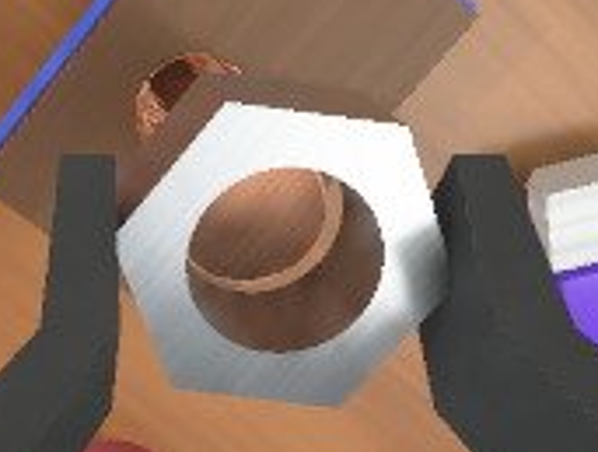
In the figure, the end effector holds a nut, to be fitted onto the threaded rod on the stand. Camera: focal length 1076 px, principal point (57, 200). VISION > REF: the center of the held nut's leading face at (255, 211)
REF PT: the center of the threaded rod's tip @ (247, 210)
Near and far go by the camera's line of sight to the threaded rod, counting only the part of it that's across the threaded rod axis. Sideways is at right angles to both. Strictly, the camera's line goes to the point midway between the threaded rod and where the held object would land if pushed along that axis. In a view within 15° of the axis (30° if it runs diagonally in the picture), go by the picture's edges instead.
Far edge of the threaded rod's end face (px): (281, 271)
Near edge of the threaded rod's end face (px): (212, 147)
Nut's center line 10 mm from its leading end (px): (271, 239)
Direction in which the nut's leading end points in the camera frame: [-0.01, -0.31, 0.95]
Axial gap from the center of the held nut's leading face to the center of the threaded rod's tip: 0.3 mm
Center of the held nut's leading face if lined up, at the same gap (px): (247, 211)
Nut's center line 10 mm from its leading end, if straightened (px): (271, 239)
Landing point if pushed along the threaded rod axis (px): (254, 210)
